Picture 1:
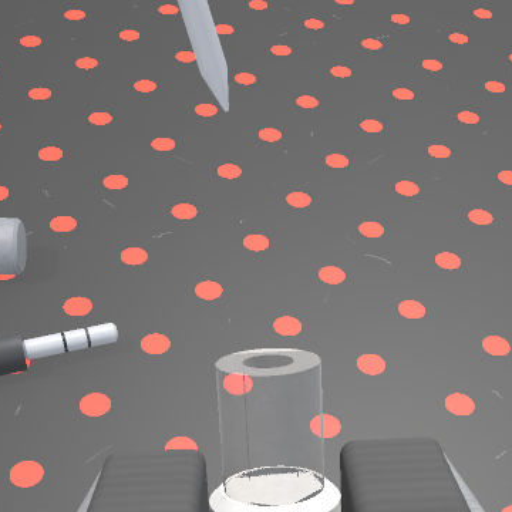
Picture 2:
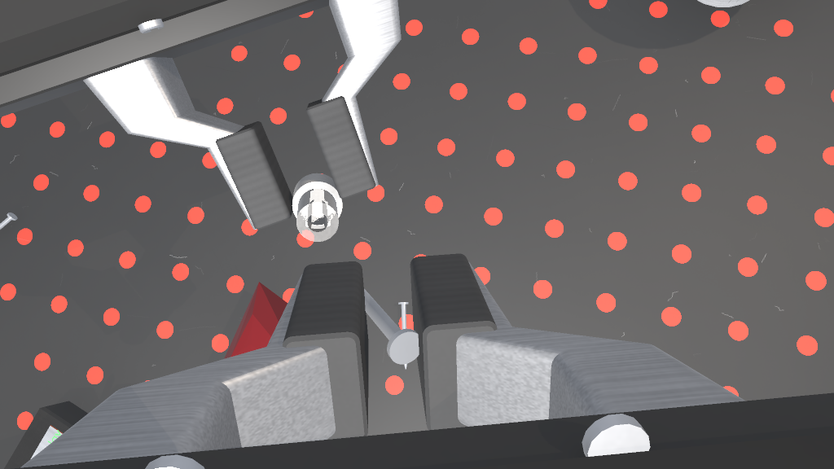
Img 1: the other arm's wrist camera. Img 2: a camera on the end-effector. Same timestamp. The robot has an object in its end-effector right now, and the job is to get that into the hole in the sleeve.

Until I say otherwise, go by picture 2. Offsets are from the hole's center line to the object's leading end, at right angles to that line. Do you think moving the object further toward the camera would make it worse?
No
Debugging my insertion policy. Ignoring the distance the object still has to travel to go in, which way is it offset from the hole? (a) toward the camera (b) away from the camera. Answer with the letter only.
b
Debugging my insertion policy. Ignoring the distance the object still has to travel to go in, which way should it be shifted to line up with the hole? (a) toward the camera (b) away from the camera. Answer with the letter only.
a
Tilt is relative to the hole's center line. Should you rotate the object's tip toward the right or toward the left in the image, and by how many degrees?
Toward the right, 15.8°
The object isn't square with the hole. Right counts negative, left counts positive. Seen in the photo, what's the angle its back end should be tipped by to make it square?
15.8°
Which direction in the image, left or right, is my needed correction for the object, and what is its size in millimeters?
Left, 3.3 mm
